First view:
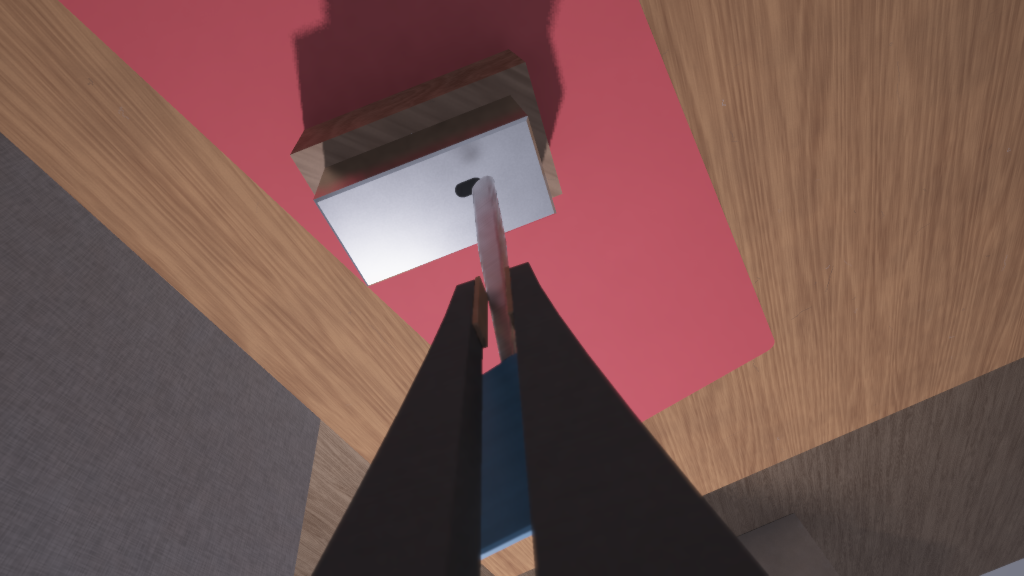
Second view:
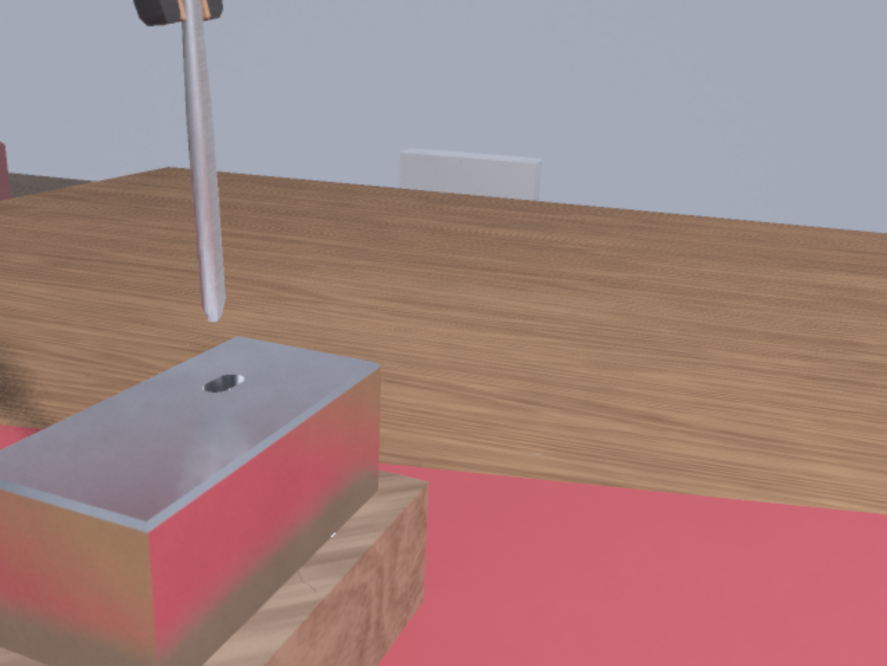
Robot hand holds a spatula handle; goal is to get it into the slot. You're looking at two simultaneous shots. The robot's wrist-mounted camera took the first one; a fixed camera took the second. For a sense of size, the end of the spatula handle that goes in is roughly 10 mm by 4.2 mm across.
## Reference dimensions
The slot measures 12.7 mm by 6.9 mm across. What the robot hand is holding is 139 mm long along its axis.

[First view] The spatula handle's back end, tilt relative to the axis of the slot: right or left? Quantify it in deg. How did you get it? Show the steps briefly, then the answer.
Leading end at (482, 181)
50 mm back along its center line: (492, 248)
If it were straight, that would be at (504, 240)
The difference has a component of 14.5 px left
At about 3.21 px/mm, that's 14.5 / 3.21 = 4.5 mm
Its back end leans asin(4.5 / 50) = 5° that way, so its leading end points right
Answer: 5 degrees left
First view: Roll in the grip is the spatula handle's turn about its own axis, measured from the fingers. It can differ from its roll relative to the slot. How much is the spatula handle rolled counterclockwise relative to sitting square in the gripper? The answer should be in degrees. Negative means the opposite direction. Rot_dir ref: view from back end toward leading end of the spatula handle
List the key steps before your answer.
Across its leading end, its midline runs from (476, 185) to (488, 176)
Square in the fingers, that would run from (475, 183) to (489, 178)
So it's rolled about 20° counterclockwise
Answer: 20
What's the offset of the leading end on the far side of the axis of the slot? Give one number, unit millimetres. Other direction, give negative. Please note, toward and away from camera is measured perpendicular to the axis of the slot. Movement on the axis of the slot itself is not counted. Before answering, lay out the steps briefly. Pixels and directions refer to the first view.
The first view: leading end at (482, 181), slot at (469, 187)
The second view: leading end at (215, 317), slot at (223, 383)
Let g be the gap along the axis, d the offset away from the first view's camera, and s the offset to the right in the first view
s ≈ 5.9 mm
In the first view it looks -0.8 mm out along the axis: 0.38 g + 0.92 d - 0.03 s = -0.8
In the second view it looks 16.7 mm out along the axis: 0.93 g - 0.23 d + 0.29 s = 16.7
Solving: g = 14.5 mm, d = -6.7 mm
Answer: -6.7
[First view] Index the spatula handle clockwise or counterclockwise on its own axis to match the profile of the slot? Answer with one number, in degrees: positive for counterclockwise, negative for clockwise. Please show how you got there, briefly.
Across its leading end, its midline runs from (476, 185) to (488, 176)
Matched to the slot, that would run from (475, 183) to (489, 178)
So it's rolled about 20° counterclockwise
Answer: -20
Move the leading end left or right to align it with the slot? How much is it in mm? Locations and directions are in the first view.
5.9 mm left
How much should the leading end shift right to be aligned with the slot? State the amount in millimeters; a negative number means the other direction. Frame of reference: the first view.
-5.9
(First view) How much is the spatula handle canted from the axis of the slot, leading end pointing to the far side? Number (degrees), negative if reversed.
-2
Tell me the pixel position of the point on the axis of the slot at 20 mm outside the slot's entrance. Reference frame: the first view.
(475, 206)
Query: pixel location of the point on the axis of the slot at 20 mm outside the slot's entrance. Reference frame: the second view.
(220, 306)
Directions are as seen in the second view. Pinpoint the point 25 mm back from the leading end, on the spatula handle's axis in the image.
(207, 221)
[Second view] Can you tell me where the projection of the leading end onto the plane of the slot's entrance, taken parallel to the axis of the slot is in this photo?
(217, 370)
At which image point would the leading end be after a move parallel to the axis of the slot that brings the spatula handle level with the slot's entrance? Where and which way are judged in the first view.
(477, 168)
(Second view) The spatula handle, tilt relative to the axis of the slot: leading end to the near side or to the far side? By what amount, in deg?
5 degrees to the far side
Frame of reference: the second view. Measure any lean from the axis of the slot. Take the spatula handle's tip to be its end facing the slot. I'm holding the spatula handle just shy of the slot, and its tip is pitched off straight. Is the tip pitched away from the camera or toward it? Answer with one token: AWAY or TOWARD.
AWAY
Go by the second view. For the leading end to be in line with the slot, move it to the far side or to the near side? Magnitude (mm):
8.9 mm to the near side
